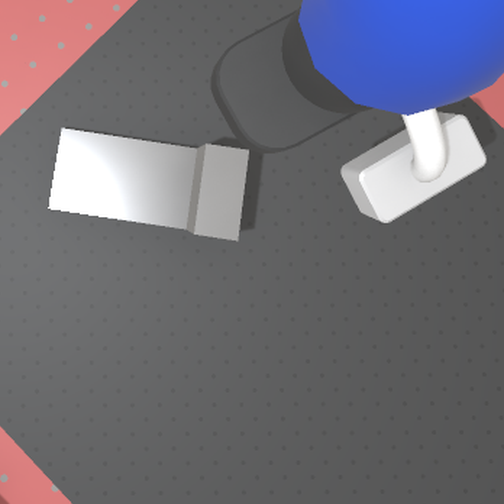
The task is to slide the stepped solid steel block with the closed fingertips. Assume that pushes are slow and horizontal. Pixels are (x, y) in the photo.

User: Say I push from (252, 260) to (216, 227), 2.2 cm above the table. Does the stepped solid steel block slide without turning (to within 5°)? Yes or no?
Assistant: Yes
